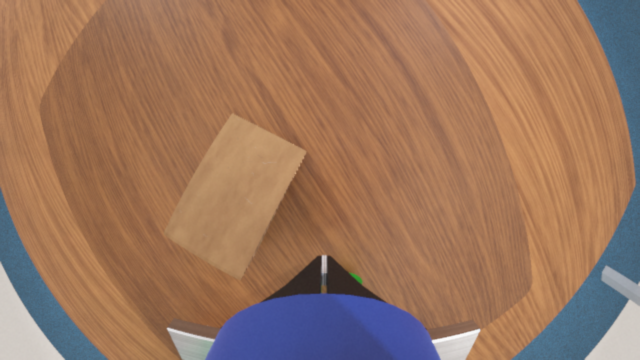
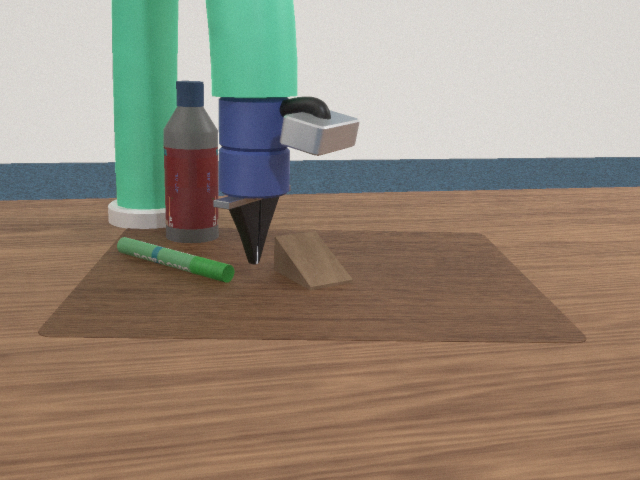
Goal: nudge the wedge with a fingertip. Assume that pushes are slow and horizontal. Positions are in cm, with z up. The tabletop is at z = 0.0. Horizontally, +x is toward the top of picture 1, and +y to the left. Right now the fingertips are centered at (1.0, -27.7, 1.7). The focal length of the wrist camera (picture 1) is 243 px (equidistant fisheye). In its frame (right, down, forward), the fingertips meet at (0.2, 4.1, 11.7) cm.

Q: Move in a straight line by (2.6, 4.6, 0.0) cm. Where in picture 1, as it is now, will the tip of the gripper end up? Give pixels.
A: (229, 211)

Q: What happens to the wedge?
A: It slides along with almost no turn.
